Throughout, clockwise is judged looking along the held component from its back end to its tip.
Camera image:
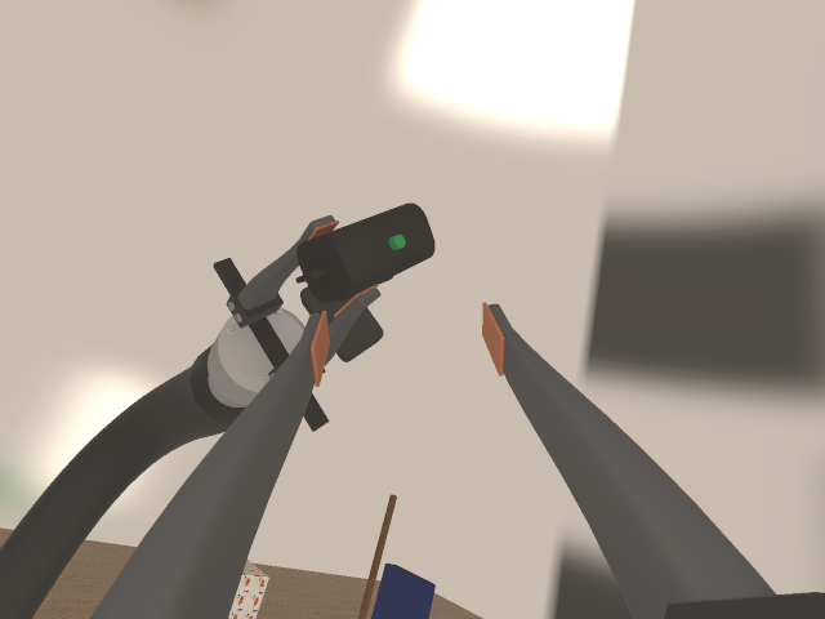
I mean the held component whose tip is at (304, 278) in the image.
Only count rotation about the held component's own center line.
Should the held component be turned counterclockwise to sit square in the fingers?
No
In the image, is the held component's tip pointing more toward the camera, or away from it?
Toward
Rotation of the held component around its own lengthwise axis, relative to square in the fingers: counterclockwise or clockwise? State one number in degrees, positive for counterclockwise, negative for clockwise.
18
